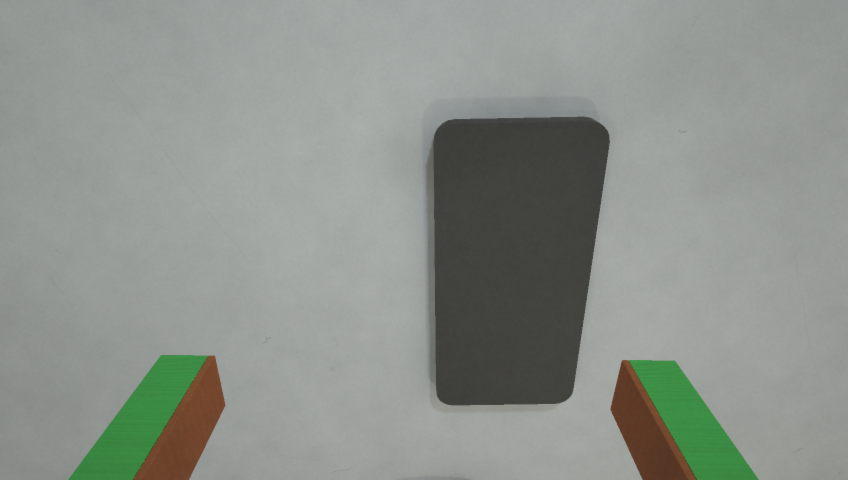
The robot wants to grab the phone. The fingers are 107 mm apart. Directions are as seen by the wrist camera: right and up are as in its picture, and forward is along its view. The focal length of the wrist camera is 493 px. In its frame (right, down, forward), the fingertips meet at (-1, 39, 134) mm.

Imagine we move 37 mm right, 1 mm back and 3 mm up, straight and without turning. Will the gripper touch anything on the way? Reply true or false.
false

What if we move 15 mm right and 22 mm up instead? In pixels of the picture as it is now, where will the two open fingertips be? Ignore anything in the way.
(276, 300) and (669, 304)

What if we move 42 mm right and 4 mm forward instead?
(377, 376) and (758, 380)

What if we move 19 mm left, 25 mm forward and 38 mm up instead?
(193, 240) and (525, 244)

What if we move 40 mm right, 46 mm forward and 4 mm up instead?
(382, 332) and (674, 336)

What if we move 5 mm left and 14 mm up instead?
(202, 328) and (596, 332)

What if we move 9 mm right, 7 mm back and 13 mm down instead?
(243, 438) and (660, 442)
